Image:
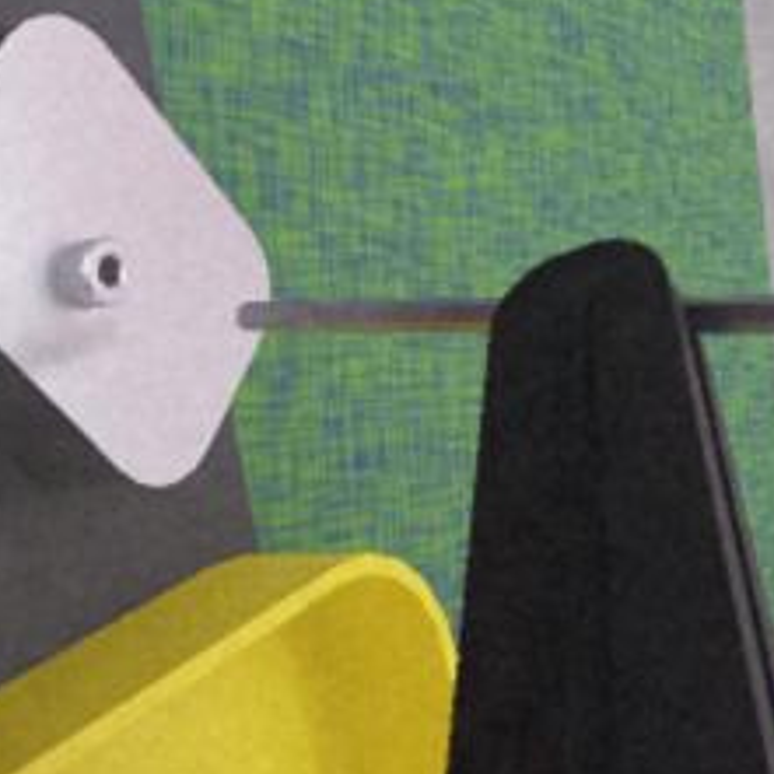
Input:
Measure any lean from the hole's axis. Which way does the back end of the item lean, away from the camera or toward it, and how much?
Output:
Toward the camera, 8.5 degrees.

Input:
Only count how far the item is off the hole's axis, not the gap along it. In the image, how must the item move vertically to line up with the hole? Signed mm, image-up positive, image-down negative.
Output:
+7.4 mm

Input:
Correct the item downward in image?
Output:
No

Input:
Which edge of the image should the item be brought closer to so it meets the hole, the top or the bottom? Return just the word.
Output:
top

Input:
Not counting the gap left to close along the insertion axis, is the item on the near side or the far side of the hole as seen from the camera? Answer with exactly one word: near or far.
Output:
far

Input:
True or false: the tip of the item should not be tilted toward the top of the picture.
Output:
True

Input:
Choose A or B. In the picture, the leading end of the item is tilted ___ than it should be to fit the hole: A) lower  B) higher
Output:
B
